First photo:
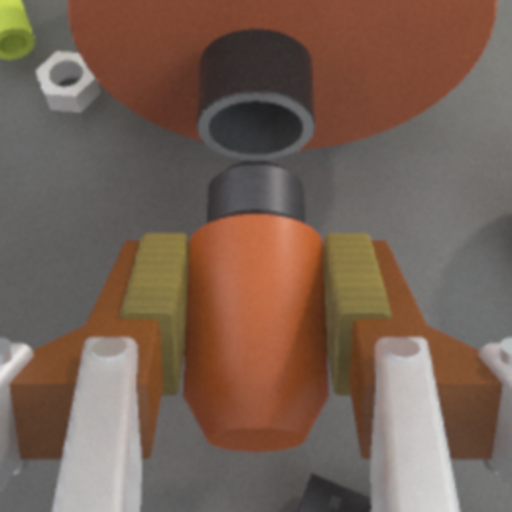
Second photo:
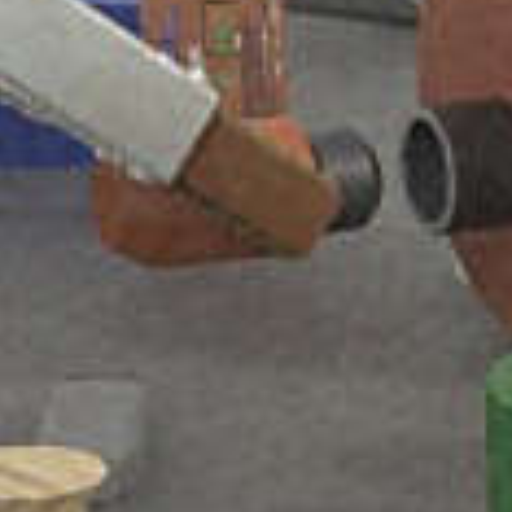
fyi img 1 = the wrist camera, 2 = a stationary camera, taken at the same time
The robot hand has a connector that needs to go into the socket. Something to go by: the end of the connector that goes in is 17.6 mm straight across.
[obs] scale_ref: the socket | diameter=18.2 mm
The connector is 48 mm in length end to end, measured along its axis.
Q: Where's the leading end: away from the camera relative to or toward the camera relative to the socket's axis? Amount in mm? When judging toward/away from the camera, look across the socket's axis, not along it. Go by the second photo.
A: 0 mm
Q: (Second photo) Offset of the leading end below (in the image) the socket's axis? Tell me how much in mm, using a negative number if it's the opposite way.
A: 0
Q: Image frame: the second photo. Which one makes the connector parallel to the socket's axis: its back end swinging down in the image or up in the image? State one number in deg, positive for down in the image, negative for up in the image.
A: 0
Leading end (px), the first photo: [255, 178]
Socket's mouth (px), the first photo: [255, 129]
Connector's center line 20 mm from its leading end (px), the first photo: [255, 277]
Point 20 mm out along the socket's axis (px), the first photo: [255, 221]
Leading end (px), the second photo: [367, 177]
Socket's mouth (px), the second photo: [426, 170]
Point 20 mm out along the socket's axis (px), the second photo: [318, 182]
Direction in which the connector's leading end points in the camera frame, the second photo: [0.97, -0.07, 0.23]
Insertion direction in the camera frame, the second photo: [0.97, -0.07, 0.23]
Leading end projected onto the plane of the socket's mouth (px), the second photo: [426, 170]
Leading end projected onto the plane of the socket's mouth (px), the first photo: [255, 129]
